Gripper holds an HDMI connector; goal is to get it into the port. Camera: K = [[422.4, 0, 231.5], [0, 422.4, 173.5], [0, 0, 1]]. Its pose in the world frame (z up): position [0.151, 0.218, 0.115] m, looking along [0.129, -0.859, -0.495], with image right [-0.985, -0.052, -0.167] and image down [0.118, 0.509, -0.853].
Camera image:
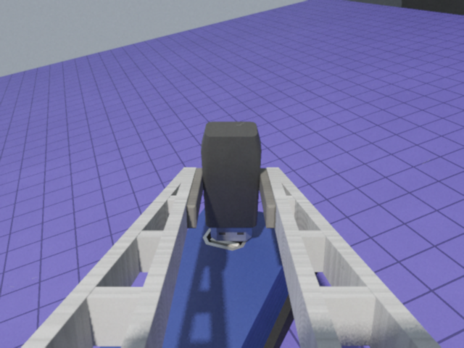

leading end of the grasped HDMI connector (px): [231, 236]
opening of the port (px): [223, 240]
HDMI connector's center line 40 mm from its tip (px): [231, 146]
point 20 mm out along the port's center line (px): [209, 197]
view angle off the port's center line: 46.2 deg
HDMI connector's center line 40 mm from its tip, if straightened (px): [199, 140]
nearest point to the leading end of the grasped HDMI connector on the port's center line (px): [222, 234]
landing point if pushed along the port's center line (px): [232, 241]
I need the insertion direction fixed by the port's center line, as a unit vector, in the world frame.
[-0.06, -0.12, -0.99]
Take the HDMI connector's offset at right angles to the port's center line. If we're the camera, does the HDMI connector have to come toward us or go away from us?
away from us
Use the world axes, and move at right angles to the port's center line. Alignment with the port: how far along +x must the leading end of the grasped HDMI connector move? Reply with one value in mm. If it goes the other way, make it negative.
3.3
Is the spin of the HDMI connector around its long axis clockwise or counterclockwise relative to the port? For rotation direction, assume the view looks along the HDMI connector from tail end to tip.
counterclockwise
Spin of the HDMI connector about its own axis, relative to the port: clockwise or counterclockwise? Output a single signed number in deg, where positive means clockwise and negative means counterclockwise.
-27.4
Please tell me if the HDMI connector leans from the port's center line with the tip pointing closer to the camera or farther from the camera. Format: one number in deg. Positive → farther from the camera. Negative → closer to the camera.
9.4
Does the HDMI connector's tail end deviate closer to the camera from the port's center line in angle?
yes
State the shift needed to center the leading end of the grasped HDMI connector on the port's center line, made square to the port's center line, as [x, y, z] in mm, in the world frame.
[3.3, -1.4, 0.0]
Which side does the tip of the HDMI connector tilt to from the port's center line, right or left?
left
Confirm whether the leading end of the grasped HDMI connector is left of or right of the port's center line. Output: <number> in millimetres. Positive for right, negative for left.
2.8
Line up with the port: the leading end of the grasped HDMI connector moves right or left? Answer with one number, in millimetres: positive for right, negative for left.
-2.8
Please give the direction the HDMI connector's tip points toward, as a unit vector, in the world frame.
[0.18, -0.21, -0.96]
